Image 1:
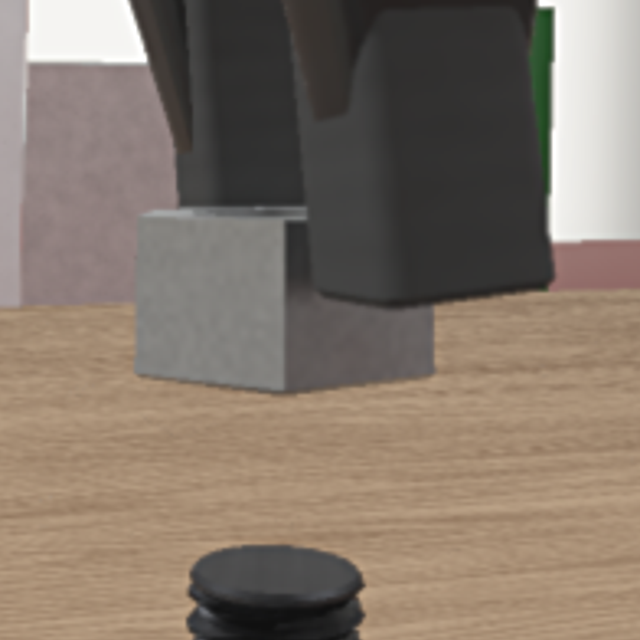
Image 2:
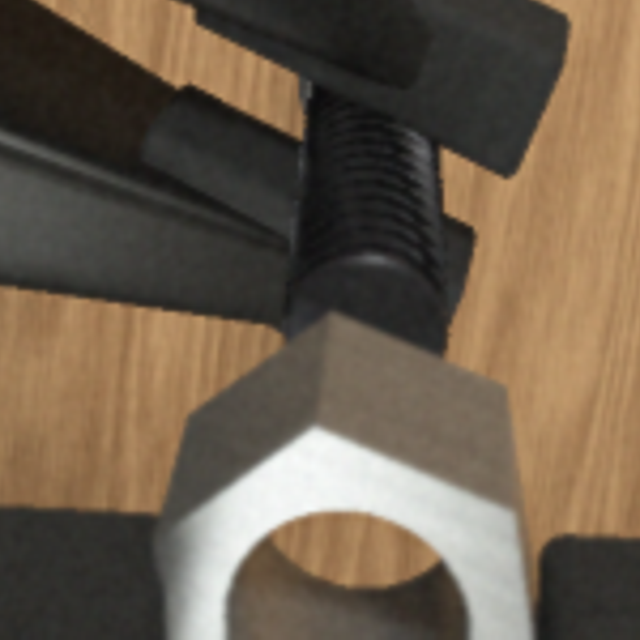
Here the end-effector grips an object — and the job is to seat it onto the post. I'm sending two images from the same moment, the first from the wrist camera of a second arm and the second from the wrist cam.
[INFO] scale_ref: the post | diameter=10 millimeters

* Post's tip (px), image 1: (276, 567)
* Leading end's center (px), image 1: (285, 363)
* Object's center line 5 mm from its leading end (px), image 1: (284, 274)
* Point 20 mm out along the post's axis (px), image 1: (288, 200)
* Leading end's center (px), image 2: (359, 484)
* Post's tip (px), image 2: (365, 334)
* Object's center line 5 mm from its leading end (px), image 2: (352, 563)
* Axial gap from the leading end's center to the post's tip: 10.8 mm
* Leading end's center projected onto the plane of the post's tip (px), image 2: (364, 335)
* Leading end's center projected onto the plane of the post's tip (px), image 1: (278, 567)

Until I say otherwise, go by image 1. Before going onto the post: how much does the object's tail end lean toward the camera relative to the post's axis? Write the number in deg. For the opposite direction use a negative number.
+4

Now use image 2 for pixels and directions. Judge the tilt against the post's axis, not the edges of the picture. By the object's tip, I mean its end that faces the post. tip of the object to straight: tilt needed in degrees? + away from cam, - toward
-3°

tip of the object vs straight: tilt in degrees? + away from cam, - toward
+3°
